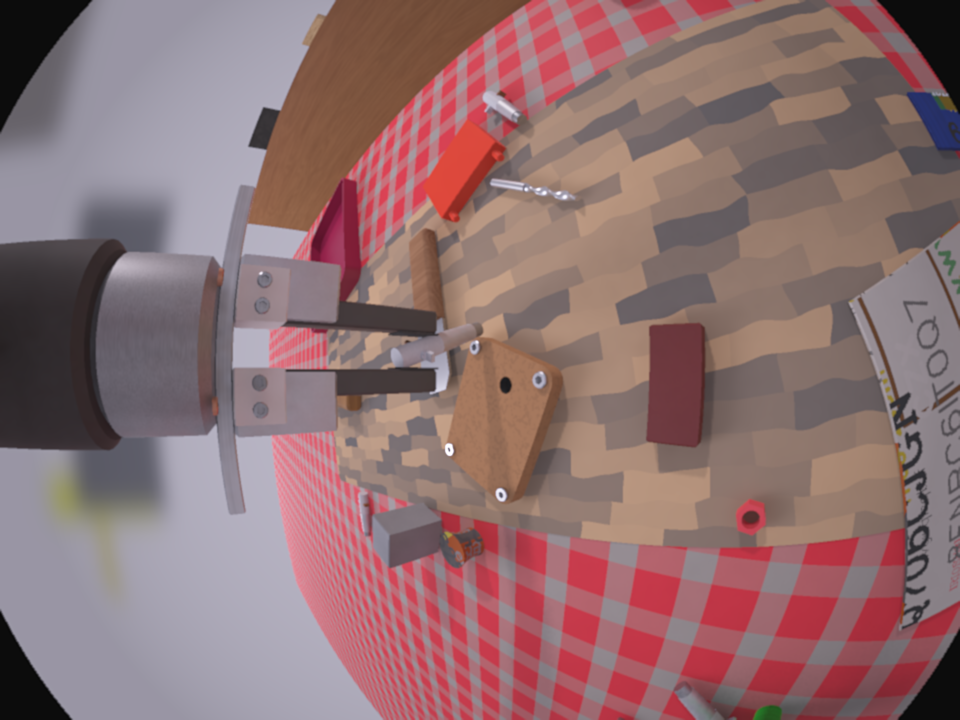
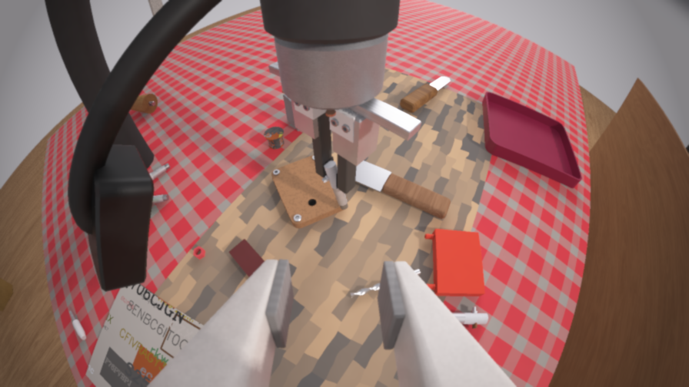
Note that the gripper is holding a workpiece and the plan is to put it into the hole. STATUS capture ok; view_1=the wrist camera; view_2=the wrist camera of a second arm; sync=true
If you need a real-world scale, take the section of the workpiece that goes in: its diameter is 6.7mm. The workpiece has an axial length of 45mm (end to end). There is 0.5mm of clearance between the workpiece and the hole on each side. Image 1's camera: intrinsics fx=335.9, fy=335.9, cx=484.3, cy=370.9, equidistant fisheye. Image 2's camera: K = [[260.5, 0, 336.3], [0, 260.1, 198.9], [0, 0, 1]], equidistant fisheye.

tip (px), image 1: x=478, y=328
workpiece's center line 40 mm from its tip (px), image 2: x=331, y=169

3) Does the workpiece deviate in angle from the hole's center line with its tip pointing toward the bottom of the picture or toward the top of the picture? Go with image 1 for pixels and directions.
up

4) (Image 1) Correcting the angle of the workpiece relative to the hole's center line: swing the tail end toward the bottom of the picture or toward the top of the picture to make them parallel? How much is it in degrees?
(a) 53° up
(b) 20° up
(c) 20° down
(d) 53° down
b
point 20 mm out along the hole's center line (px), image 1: x=470, y=386
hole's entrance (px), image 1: x=505, y=385
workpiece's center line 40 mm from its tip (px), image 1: x=406, y=355

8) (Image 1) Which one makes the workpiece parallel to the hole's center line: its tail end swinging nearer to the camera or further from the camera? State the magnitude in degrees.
further, 1°
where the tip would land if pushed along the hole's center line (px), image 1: x=485, y=329
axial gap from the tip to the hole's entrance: 0.0041 m
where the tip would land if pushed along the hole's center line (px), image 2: x=344, y=209
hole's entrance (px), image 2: x=312, y=202

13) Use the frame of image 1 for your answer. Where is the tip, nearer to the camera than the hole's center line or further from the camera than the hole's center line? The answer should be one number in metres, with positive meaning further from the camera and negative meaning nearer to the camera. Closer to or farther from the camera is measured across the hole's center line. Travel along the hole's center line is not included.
0.0148

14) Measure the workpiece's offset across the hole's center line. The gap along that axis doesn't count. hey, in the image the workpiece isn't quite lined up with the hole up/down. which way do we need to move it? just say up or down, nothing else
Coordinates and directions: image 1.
down

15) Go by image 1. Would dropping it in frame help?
Yes
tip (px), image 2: x=344, y=207
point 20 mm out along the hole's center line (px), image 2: x=310, y=188
